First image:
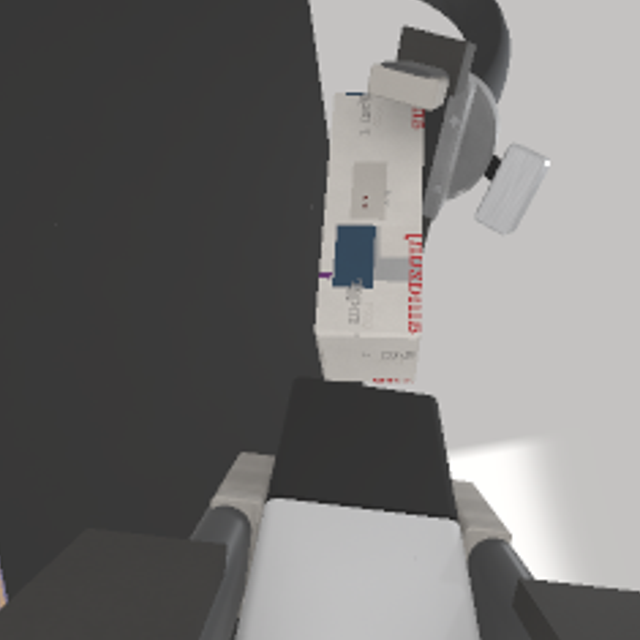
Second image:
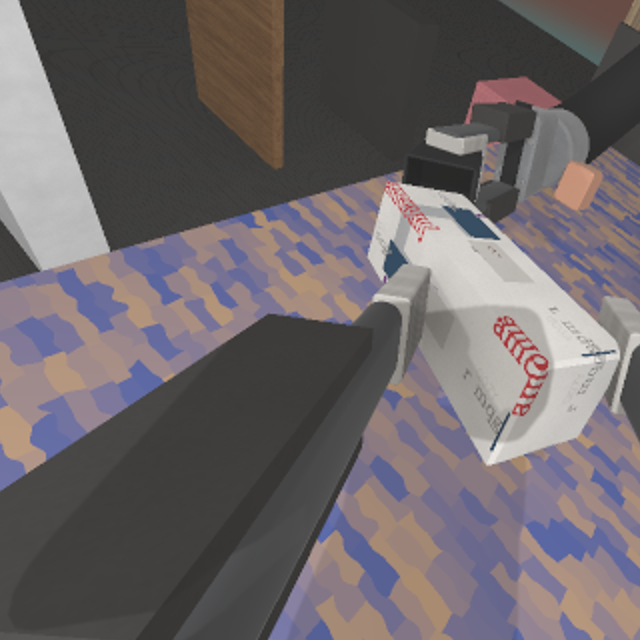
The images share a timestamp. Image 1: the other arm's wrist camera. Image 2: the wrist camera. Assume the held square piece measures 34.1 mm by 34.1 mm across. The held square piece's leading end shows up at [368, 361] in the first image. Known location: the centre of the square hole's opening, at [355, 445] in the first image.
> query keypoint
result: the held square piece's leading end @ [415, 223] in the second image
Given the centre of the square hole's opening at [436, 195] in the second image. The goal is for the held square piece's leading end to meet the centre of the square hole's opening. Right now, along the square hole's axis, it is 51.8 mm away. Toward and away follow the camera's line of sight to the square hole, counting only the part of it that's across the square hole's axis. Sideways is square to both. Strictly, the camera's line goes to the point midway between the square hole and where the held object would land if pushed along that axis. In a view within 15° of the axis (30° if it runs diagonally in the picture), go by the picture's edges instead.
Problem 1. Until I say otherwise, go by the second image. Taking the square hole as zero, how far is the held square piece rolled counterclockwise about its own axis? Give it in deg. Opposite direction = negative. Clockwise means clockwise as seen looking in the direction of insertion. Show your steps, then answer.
Across its tip, its midline runs from [405, 255] to [425, 189]
Matched to the square hole, that would run from [411, 255] to [419, 189]
So it's rolled about 10° clockwise
So: -10

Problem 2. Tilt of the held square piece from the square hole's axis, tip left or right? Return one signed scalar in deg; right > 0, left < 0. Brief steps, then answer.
Tip at [415, 223]
50 mm back along its center line: [466, 288]
If it were straight, that would be at [380, 278]
The difference has a component of 79.3 px right
At about 2.98 px/mm, that's 79.3 / 2.98 = 26.6 mm
Its rear end leans asin(26.6 / 50) = 32° that way, so its tip points left
So: -32

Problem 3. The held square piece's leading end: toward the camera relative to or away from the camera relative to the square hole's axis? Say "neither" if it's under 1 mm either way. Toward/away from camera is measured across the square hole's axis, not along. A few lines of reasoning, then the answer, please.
The second image: tip at [415, 223], square hole at [436, 195]
The first image: tip at [368, 361], square hole at [355, 445]
Let g be the gap along the axis, d the offset away from the second image's camera, and s the offset to the right in the second image
s ≈ -1.9 mm
In the second image it looks 15.2 mm out along the axis: 0.35 g + 0.94 d + 0.01 s = 15.2
In the first image it looks 29.5 mm out along the axis: 0.59 g - 0.21 d + 0.78 s = 29.5
Solving: g = 51.5 mm, d = -3.0 mm
So: Toward

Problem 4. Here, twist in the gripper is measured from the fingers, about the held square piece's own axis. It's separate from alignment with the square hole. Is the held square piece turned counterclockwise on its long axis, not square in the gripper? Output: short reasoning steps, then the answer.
Across its tip, its midline runs from [405, 255] to [425, 189]
Square in the fingers, that would run from [413, 254] to [416, 189]
So it's rolled about 13° clockwise
So: No
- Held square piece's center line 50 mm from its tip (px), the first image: [373, 243]
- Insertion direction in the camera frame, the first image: [0.00, 0.59, -0.81]
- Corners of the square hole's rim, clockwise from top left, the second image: [407, 157], [473, 171], [463, 230], [401, 218]
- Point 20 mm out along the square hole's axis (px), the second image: [429, 207]
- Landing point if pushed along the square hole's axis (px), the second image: [436, 189]
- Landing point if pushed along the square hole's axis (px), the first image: [368, 449]

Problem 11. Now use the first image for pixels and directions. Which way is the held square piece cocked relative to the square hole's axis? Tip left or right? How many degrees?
Left, 1 deg

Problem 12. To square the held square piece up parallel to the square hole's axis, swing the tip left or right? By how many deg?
Right, 1 deg
